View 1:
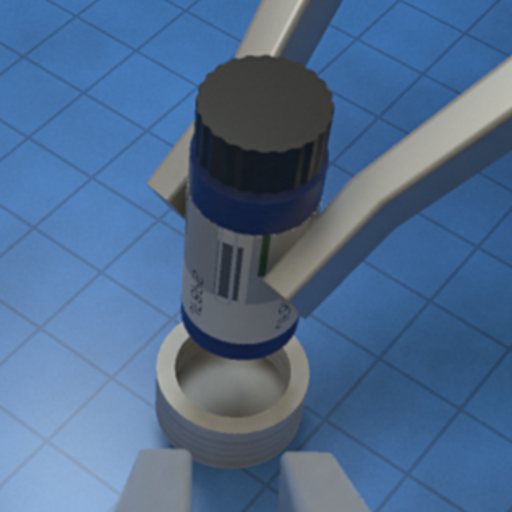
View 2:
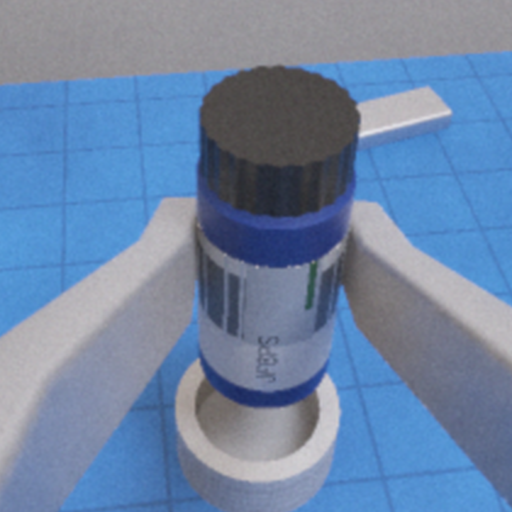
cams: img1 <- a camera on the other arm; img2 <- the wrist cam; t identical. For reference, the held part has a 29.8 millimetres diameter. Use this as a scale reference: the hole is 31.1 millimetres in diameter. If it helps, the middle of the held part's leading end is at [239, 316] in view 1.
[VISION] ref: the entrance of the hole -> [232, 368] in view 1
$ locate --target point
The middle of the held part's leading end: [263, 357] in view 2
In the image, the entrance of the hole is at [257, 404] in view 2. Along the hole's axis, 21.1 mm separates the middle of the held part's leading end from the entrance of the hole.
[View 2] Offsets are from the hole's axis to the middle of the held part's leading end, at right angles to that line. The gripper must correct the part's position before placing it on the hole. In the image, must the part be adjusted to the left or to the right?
To the left
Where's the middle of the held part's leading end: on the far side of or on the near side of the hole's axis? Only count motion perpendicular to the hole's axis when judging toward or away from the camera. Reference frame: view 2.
near side
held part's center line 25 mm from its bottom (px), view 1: [247, 252]
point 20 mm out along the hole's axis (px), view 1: [238, 323]
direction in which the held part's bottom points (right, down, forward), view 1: [-0.02, 0.54, 0.84]
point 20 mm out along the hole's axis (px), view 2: [260, 356]
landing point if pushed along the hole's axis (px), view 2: [260, 408]
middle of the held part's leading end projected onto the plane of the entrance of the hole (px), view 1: [233, 365]
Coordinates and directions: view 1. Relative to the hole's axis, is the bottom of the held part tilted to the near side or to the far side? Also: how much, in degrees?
0°
